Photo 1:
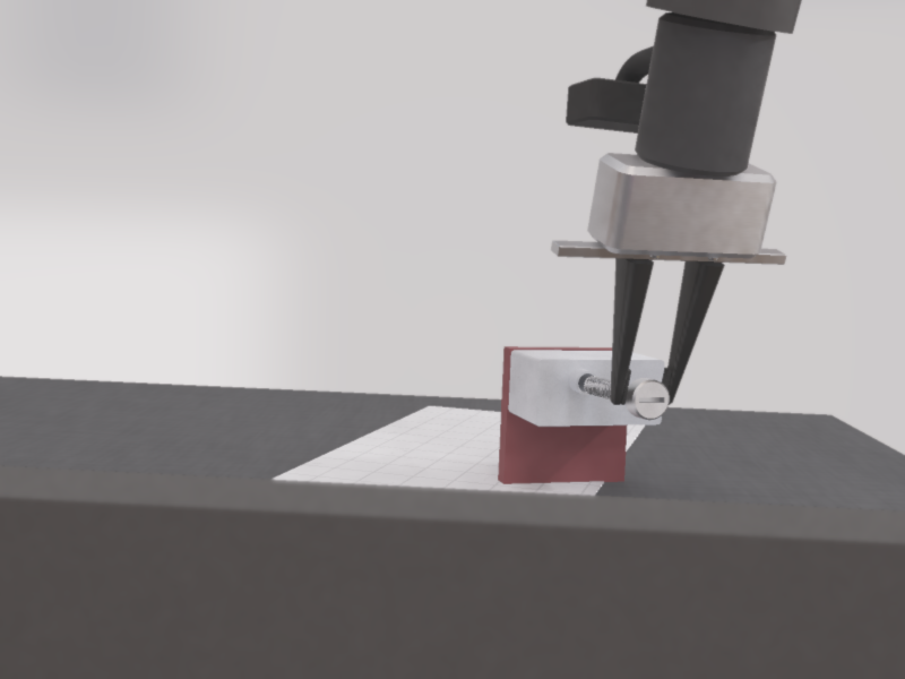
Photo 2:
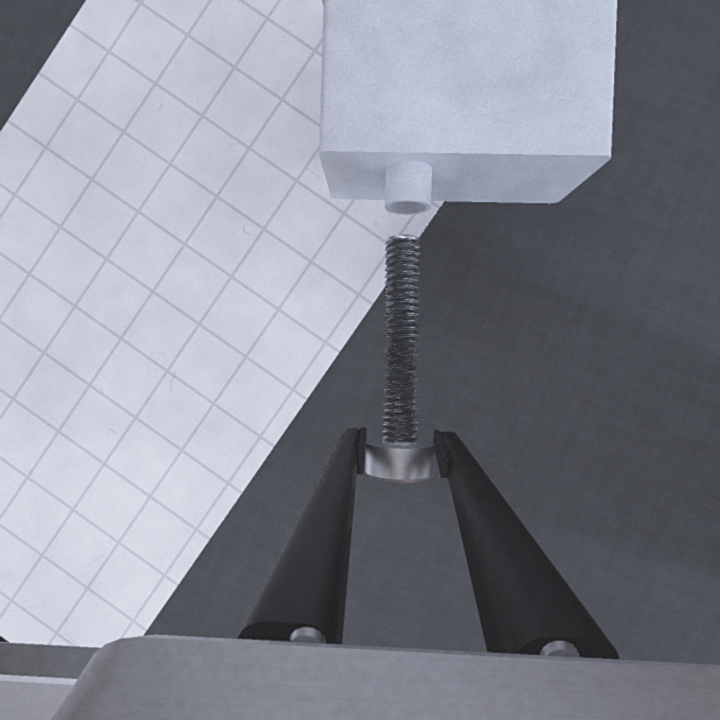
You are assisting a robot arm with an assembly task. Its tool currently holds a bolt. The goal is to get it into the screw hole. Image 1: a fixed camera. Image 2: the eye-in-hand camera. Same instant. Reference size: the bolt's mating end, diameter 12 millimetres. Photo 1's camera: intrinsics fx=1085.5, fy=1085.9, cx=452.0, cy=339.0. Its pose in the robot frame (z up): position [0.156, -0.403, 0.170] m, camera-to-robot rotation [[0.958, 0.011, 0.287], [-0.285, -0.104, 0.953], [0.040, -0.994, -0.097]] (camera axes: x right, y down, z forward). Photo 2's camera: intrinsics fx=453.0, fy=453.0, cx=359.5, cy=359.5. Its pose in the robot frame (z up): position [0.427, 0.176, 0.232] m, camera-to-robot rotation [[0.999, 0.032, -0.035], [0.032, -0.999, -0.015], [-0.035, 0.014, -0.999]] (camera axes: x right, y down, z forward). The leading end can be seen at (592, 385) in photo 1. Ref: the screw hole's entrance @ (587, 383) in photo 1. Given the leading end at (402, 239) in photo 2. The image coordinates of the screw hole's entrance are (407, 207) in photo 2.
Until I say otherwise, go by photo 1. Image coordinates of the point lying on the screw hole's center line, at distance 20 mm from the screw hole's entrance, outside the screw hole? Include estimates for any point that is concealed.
(600, 387)

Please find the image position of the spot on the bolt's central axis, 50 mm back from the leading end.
(628, 394)

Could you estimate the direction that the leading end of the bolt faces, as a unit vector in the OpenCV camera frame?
[-0.30, -0.07, 0.95]

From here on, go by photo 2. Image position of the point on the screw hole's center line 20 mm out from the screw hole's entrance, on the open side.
(405, 267)

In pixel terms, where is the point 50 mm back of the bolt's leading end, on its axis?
(400, 389)

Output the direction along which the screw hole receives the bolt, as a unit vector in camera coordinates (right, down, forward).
[0.03, -1.00, -0.02]

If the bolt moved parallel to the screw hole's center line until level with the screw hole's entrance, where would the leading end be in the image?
(403, 207)

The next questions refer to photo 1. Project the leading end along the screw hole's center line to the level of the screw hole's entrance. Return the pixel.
(585, 382)

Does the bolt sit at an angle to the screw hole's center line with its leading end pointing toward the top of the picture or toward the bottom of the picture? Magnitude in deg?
Down, 2°

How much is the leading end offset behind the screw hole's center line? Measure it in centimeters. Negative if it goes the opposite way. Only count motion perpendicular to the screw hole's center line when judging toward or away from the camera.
-0.12

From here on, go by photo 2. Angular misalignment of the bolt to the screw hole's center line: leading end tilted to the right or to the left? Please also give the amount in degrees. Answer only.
Left, 1°
